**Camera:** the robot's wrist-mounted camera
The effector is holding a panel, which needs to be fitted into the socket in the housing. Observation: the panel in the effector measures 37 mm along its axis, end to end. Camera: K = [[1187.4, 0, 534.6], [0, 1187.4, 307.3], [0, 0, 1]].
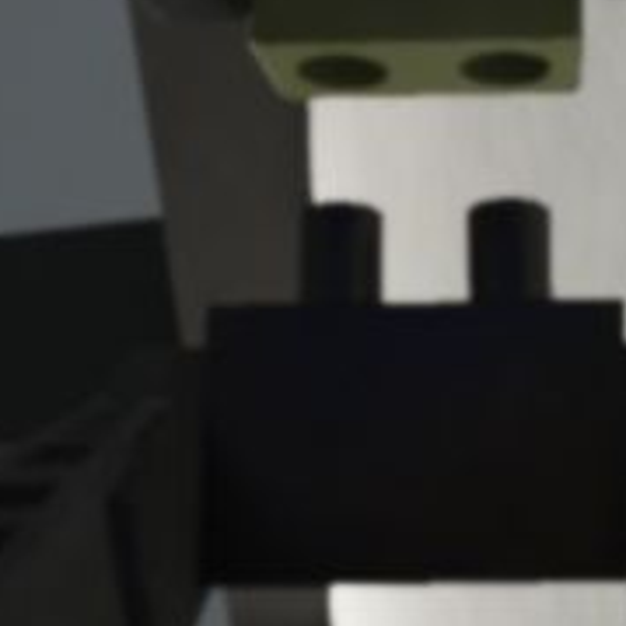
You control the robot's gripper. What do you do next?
It's lined up and straight, so slide it straight in.
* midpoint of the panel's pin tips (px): (425, 207)
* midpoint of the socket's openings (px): (424, 71)
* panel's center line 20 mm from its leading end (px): (425, 406)
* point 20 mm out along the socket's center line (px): (424, 261)
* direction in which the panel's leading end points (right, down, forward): [-0.02, -0.98, 0.18]
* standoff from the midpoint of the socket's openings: 15 mm
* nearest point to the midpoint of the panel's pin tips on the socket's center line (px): (424, 207)
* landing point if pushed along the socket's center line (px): (425, 70)
